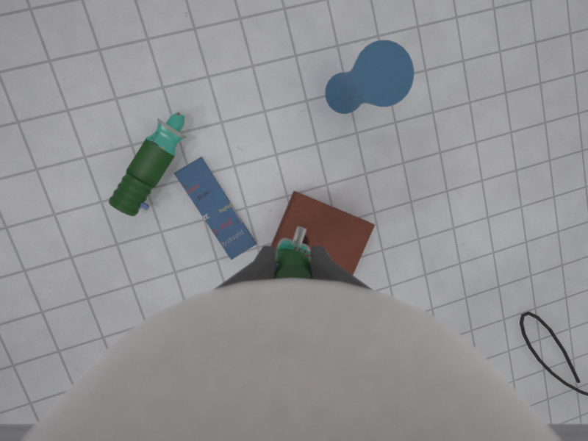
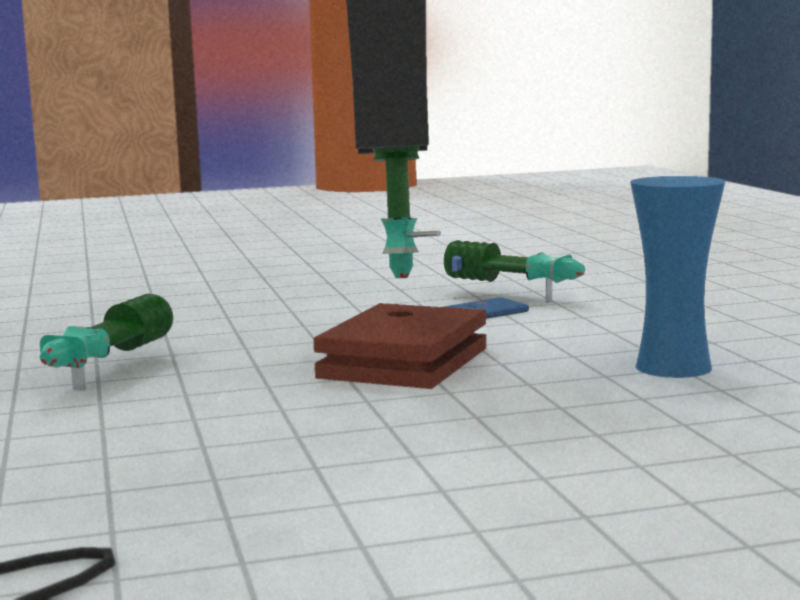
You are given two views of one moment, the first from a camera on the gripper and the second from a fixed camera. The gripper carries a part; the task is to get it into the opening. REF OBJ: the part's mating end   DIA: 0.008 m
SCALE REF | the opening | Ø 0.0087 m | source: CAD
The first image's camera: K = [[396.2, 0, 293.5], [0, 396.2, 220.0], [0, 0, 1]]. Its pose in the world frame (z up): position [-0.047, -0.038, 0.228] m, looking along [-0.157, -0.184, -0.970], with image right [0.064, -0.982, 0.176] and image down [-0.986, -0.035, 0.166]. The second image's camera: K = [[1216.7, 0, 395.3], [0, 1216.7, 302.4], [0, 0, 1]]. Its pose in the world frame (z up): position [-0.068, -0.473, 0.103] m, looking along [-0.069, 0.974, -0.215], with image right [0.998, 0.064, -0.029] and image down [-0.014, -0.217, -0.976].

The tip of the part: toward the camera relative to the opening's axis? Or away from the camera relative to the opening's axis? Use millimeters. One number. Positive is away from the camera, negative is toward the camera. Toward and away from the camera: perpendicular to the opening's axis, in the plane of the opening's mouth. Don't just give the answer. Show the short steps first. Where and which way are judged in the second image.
The second image: tip at (401, 278), opening at (400, 313)
The first image: tip at (293, 245), opening at (301, 242)
Let g be the gap along the axis, d the offset away from the second image's camera, and s the offset to the right in the second image
s ≈ 0.7 mm
In the second image it looks 11.7 mm out along the axis: 0.97 g + 0.22 d = 11.7
In the first image it looks -4.6 mm across the axis (right is positive): -0.76 d + 0.65 s = -4.6
Solving: g = 10.6 mm, d = 6.7 mm
So: +6.7
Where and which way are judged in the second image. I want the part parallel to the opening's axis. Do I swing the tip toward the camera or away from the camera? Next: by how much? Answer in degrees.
Away, 10°
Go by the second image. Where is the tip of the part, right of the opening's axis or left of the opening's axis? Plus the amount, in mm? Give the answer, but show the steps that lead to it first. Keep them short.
Tip at (401, 278), opening at (400, 313)
Gap along the axis ≈ 10.5 mm
Pushed straight in, it lands at (402, 309)
Its miss has a component of 2.0 px right
Scale that way ≈ 3.02 px/mm
Offset = 2.0 / 3.02 = 0.7 mm
So: Right, 0.7 mm
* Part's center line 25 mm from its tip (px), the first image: (293, 258)
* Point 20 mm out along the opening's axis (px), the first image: (309, 250)
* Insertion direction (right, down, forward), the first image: [-0.18, -0.17, 0.97]
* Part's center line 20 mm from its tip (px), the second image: (399, 218)
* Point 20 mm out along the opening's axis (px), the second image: (399, 253)
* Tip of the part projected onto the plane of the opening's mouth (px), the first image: (290, 241)
